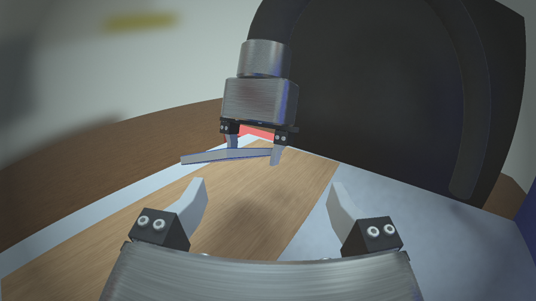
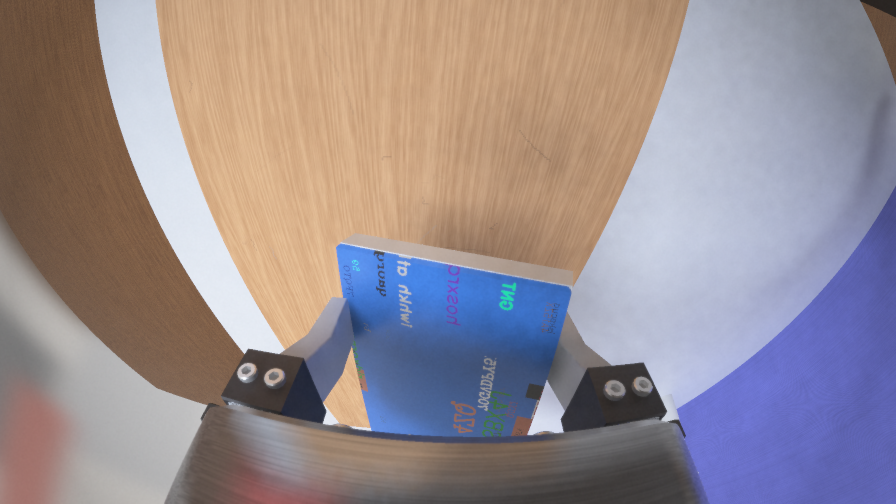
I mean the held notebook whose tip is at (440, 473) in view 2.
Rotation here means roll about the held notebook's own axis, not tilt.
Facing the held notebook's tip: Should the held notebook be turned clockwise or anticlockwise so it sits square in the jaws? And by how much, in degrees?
Clockwise, 19°
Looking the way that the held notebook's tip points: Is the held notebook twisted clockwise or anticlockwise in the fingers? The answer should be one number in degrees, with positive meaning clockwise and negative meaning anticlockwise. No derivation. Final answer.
19
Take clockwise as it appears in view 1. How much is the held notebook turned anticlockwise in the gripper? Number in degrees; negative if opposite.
19
